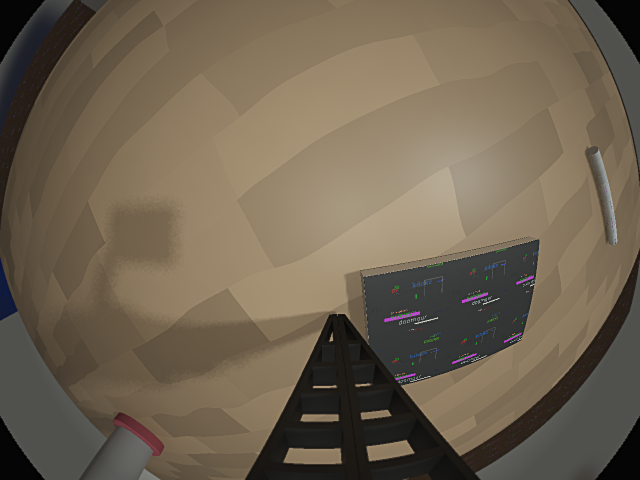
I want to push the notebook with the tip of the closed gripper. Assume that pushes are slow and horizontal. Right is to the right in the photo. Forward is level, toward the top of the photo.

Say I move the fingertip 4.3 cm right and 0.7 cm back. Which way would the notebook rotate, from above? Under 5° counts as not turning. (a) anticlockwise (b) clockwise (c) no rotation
c

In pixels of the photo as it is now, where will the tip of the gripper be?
(406, 326)
